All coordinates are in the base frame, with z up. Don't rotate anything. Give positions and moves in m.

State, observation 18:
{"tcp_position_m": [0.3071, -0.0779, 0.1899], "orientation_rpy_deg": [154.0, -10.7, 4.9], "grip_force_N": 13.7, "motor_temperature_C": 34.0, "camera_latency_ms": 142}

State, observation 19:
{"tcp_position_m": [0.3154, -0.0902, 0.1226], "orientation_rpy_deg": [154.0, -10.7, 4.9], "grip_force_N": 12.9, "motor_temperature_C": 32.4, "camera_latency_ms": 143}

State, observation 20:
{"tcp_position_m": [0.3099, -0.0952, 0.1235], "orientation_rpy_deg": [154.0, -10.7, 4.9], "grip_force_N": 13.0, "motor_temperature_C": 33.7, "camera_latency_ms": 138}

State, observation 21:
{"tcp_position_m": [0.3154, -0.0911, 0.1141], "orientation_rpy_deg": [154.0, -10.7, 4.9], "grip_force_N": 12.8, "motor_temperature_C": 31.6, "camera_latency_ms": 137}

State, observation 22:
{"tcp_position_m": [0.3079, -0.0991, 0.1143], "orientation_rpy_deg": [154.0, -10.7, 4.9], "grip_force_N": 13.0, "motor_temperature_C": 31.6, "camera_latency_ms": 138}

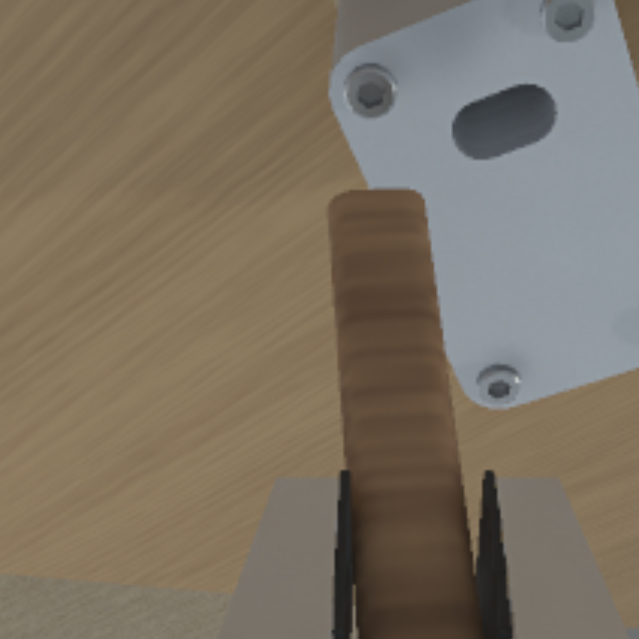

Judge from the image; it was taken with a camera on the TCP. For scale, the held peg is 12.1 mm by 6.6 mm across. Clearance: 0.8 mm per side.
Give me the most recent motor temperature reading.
31.6 C
